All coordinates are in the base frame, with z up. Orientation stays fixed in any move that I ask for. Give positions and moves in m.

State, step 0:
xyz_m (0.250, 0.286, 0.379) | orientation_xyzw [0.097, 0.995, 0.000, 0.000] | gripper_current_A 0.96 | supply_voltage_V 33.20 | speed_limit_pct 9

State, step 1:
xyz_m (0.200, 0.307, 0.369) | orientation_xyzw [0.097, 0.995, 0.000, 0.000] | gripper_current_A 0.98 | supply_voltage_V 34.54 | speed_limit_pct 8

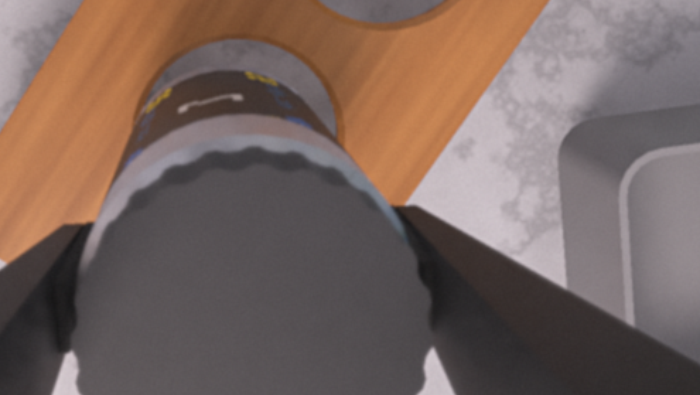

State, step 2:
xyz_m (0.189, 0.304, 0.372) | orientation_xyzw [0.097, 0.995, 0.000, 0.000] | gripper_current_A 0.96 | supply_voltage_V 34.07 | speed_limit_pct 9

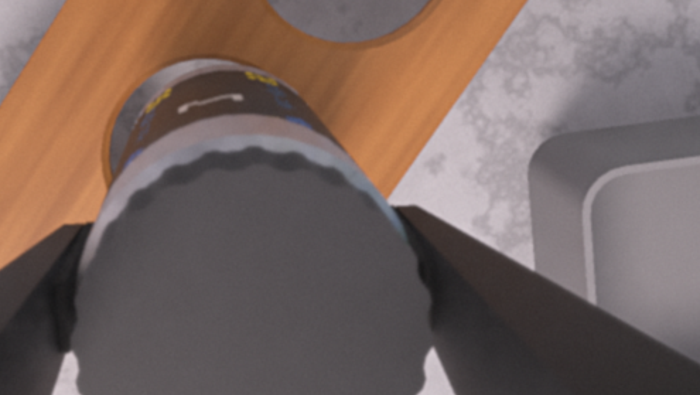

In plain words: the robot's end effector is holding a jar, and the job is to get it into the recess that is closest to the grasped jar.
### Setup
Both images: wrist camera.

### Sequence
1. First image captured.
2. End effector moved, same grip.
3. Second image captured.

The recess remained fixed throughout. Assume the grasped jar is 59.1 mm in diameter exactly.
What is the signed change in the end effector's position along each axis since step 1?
(-0.011, -0.003, 0.003)
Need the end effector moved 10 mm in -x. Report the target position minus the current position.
(-0.010, 0.000, 0.000)
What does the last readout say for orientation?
[0.097, 0.995, 0.000, 0.000]
